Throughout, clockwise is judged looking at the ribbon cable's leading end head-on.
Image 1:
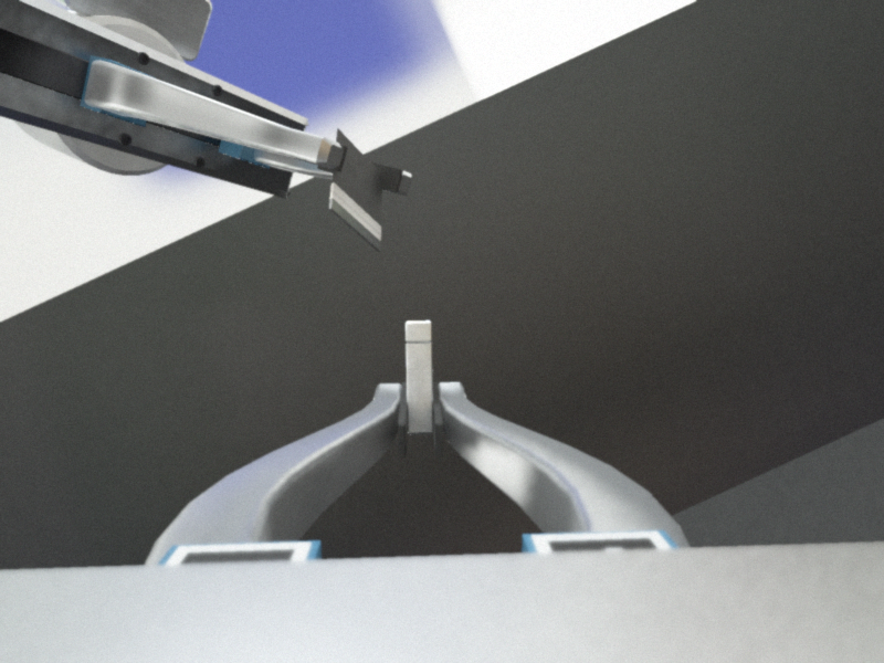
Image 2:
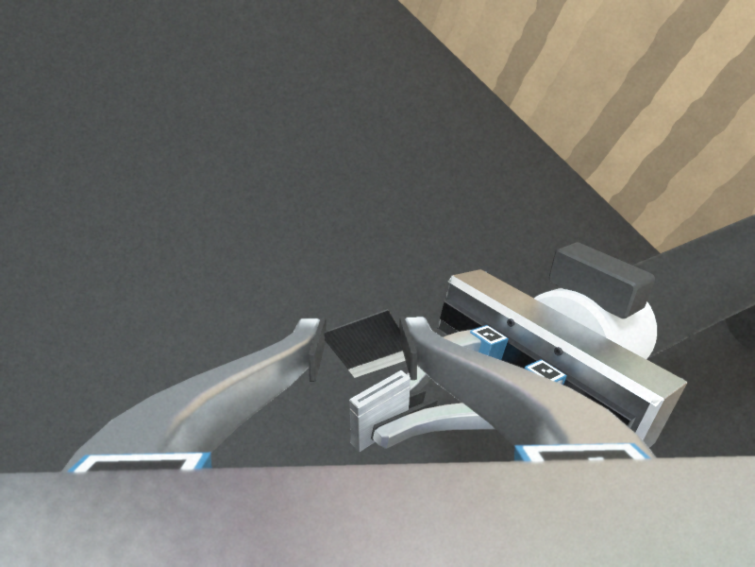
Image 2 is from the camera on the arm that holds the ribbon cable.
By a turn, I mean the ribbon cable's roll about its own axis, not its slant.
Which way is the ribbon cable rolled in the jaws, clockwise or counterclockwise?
Clockwise
